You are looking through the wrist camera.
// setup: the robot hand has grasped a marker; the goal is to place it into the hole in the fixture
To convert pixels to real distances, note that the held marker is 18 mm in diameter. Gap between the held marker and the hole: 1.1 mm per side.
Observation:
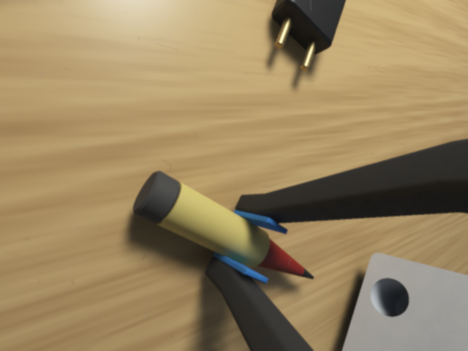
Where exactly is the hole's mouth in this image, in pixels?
(388, 296)
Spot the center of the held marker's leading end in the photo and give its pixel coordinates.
(312, 277)
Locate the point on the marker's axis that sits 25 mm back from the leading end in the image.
(281, 261)
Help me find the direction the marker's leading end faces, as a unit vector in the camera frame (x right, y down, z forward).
[0.75, 0.49, 0.44]
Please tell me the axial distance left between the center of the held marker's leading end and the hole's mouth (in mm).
42.5
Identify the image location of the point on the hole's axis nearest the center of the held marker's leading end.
(346, 271)
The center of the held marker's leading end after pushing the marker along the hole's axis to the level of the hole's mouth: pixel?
(356, 300)
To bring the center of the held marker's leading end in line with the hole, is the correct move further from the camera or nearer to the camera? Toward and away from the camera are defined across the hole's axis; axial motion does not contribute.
nearer
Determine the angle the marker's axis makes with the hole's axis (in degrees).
0
